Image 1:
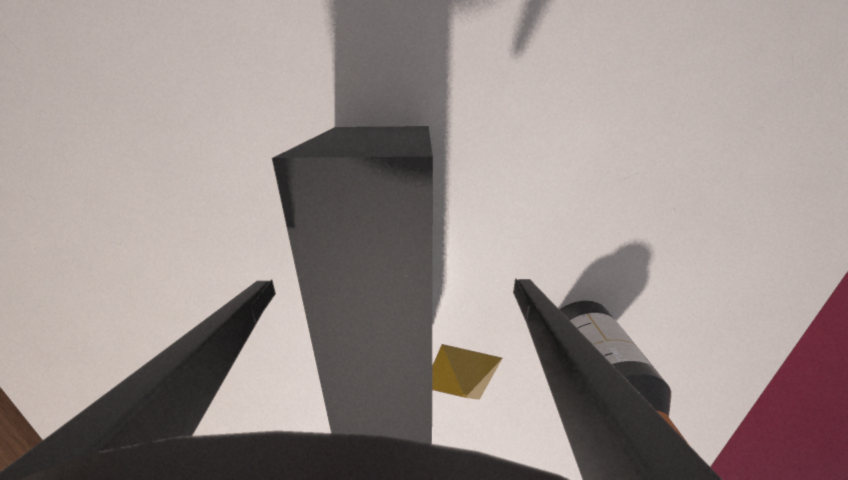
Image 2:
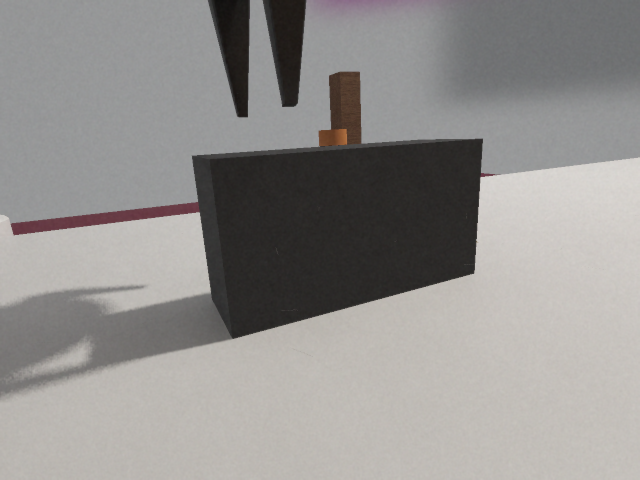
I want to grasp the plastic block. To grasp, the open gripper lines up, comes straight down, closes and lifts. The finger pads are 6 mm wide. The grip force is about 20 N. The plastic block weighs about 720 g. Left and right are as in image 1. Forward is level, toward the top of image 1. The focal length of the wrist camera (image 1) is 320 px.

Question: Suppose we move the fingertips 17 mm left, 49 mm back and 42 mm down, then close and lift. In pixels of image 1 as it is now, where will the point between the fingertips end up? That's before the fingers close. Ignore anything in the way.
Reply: [371, 318]

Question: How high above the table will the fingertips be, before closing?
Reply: 67 mm

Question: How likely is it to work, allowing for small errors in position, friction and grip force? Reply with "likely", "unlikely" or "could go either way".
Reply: likely

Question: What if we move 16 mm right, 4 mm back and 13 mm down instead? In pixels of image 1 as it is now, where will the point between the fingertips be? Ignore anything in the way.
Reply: [440, 275]

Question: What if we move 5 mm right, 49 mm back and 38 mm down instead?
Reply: [413, 324]

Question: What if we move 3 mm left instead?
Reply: [384, 286]
